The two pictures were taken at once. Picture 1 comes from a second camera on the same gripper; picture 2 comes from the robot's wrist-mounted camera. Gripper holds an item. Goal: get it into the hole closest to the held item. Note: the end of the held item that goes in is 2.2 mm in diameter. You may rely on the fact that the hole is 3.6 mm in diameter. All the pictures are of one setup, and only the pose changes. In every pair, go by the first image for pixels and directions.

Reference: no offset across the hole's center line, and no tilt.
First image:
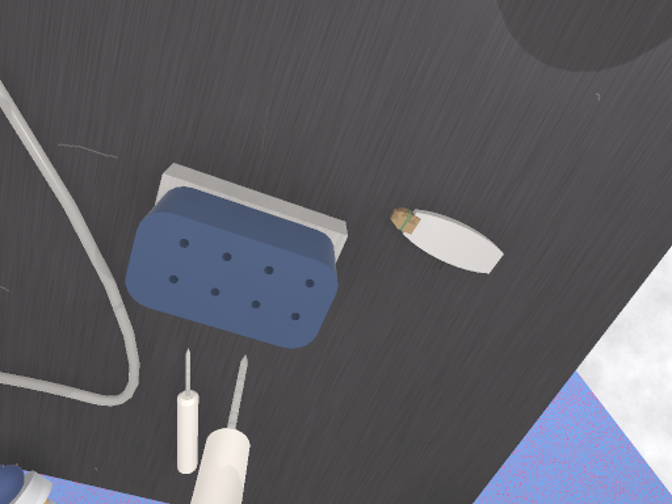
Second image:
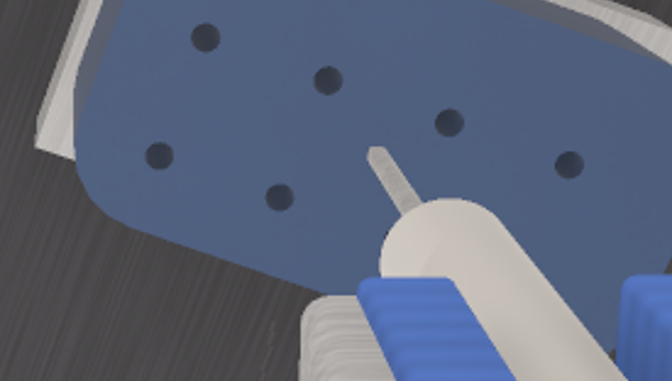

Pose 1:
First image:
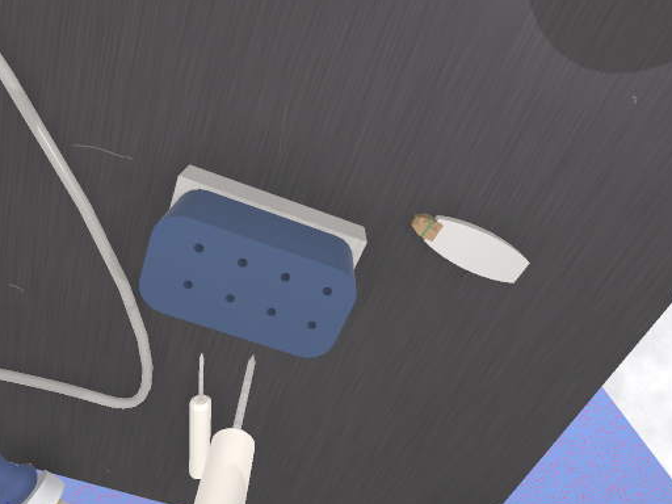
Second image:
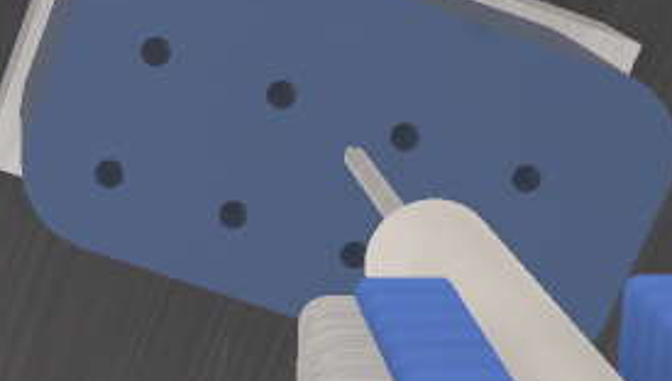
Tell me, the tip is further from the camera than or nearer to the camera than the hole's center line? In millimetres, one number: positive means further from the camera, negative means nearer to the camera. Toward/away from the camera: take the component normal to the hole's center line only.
0.9
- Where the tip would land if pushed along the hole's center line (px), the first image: [263, 312]
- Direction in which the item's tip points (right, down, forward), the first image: [0.04, -0.40, 0.92]

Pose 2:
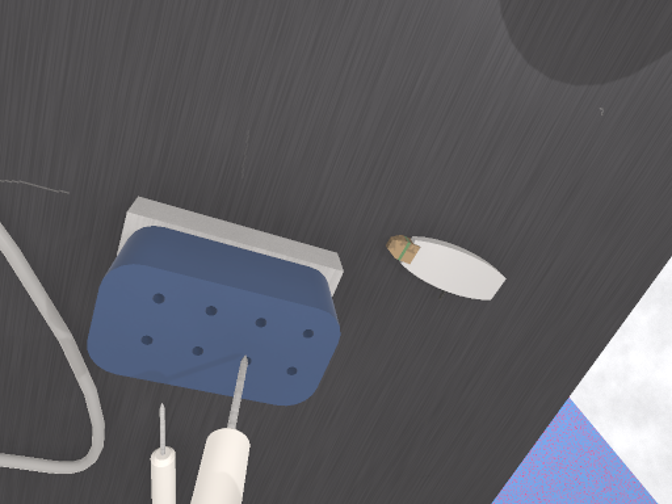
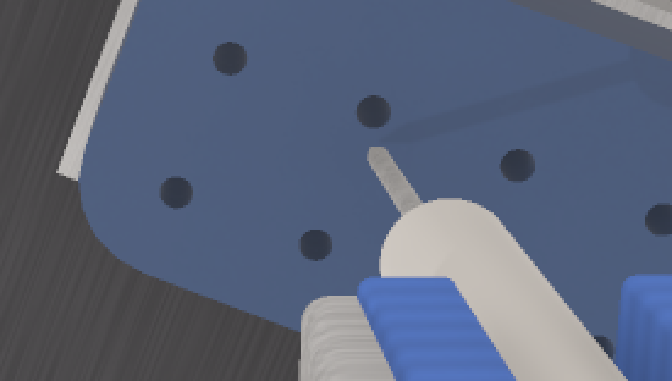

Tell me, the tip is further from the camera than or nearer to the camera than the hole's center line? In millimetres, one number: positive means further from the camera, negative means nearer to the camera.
-3.5
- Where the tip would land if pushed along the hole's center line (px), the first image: [245, 352]
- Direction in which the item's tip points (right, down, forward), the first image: [0.00, -0.40, 0.92]

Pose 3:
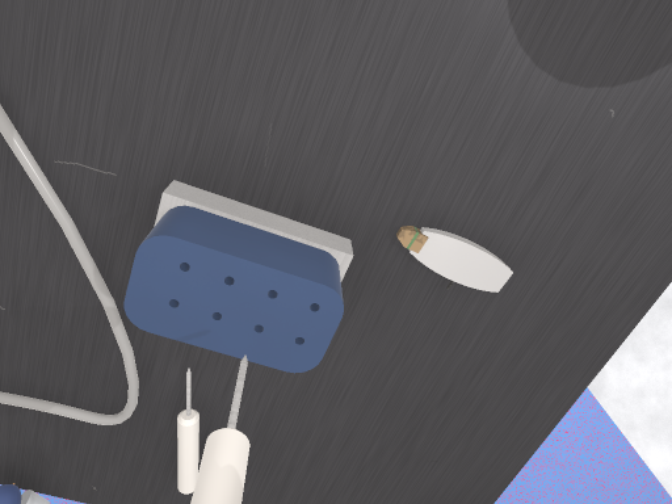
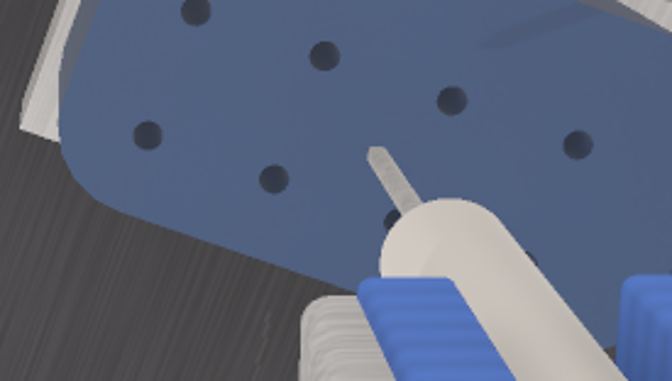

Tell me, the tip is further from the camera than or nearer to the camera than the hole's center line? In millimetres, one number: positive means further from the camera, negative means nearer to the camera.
-4.6
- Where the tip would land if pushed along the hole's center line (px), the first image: [253, 317]
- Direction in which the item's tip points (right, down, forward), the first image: [0.00, -0.40, 0.92]

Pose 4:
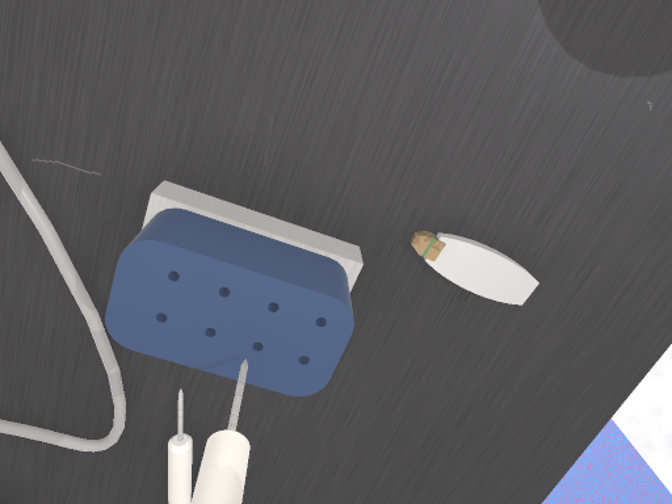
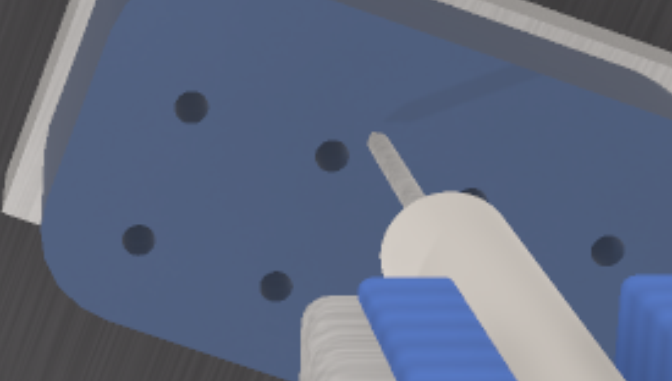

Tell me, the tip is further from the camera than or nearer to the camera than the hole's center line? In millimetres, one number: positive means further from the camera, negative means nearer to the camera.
3.9
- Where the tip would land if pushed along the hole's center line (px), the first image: [246, 354]
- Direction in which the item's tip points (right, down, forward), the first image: [0.00, -0.37, 0.93]
